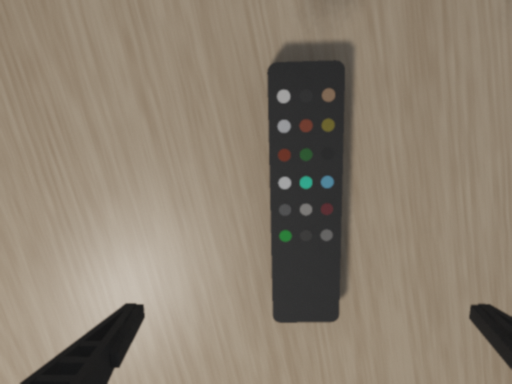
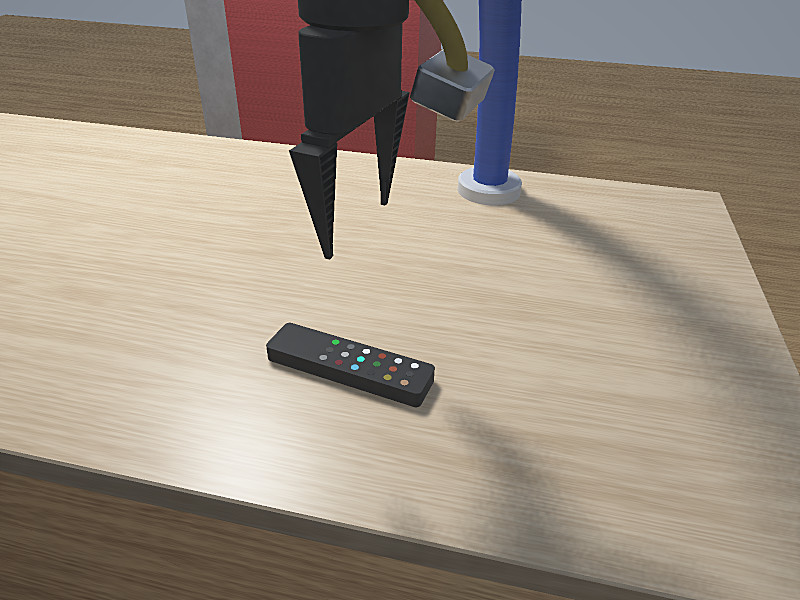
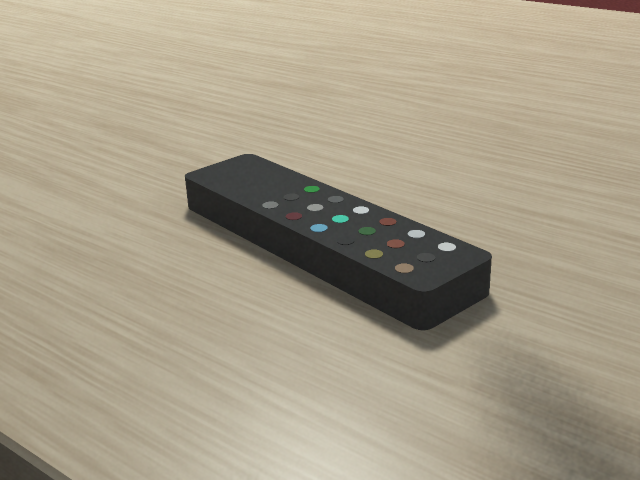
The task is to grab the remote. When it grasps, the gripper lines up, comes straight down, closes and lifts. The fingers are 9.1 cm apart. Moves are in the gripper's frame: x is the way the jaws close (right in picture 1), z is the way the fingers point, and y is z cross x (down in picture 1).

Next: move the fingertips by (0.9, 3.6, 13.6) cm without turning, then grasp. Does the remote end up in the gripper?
Yes.

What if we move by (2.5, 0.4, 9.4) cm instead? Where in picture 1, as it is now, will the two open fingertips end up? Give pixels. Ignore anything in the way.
(247, 218) and (433, 217)

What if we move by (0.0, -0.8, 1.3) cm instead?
(155, 265) and (451, 265)
